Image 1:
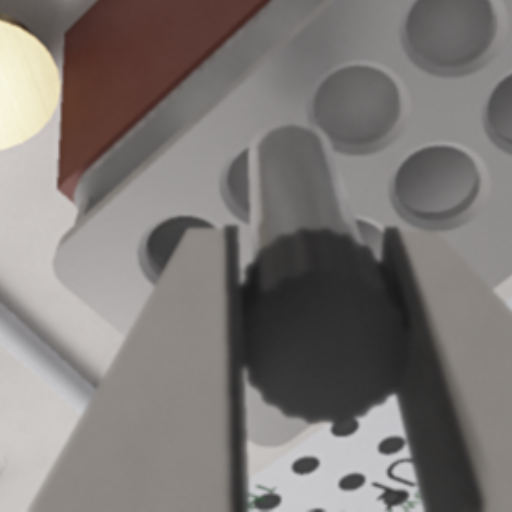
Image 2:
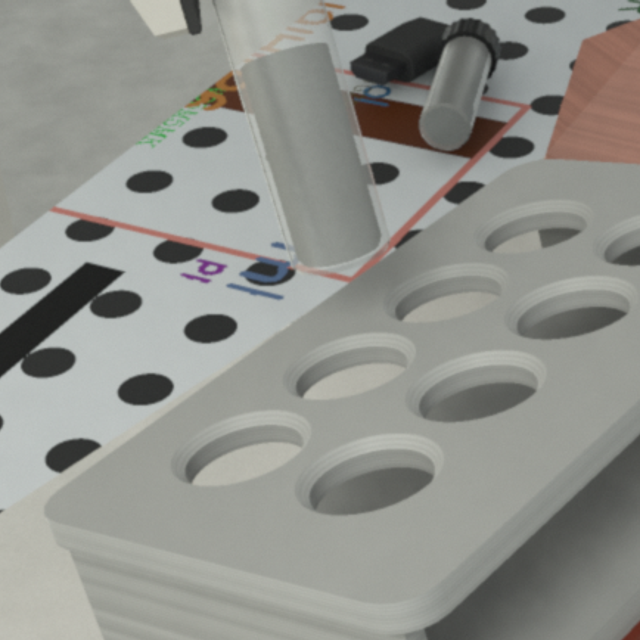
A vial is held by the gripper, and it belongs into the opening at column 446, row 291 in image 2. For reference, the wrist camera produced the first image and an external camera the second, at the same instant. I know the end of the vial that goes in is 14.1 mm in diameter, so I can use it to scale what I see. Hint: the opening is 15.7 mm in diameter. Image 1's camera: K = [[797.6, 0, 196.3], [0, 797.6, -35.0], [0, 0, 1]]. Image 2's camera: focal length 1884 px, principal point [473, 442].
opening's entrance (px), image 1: [358, 109]
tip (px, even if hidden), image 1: [290, 156]
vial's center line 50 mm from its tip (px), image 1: [322, 338]
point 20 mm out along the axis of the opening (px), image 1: [379, 167]
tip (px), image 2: [342, 258]
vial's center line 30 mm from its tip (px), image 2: [281, 46]
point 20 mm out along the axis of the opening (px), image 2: [413, 161]
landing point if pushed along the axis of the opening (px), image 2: [361, 325]
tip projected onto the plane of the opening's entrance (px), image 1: [286, 127]
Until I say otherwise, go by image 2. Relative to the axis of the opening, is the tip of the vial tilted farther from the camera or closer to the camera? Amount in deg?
closer, 7°
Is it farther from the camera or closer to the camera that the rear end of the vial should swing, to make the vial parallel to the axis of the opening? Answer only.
closer
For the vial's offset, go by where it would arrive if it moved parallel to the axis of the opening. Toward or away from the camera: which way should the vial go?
Away from the camera
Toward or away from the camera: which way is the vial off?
Toward the camera
